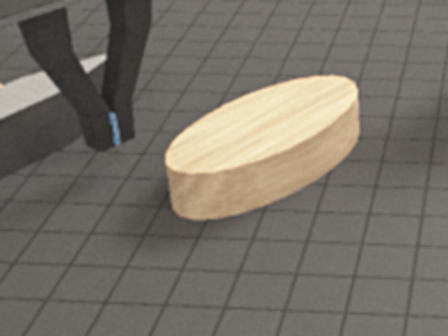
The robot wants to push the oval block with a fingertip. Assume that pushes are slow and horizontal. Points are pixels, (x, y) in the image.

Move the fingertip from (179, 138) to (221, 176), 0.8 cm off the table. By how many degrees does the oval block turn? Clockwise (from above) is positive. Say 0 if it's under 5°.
-32
